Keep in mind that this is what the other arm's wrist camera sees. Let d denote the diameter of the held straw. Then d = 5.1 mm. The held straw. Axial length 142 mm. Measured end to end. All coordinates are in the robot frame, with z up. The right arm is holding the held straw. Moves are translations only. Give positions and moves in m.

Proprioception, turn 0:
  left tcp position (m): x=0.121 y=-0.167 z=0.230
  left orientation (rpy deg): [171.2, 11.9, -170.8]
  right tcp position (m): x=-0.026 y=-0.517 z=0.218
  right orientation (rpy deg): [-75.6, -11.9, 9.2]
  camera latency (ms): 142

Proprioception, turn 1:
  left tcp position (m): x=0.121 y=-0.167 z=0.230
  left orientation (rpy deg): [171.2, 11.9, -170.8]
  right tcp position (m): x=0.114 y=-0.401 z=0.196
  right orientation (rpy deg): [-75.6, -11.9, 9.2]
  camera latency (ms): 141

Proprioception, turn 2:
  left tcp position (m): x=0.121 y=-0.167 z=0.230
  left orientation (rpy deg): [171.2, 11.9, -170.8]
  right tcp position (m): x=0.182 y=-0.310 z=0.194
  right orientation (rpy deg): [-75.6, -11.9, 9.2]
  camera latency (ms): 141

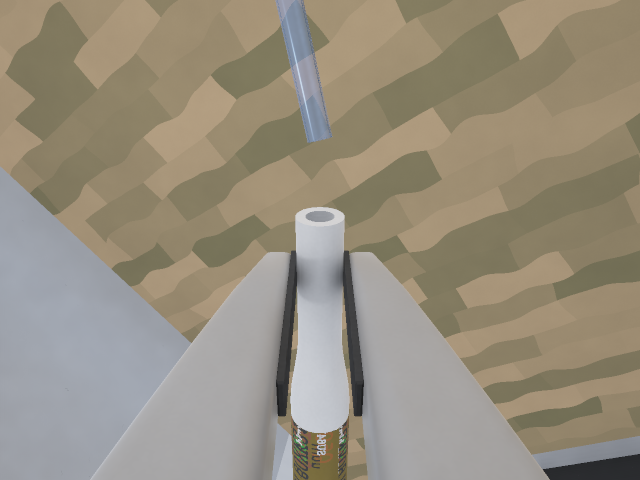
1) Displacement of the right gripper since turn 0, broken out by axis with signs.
x=0.208 y=0.207 z=-0.024

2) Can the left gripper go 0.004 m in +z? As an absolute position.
x=0.121 y=-0.167 z=0.234
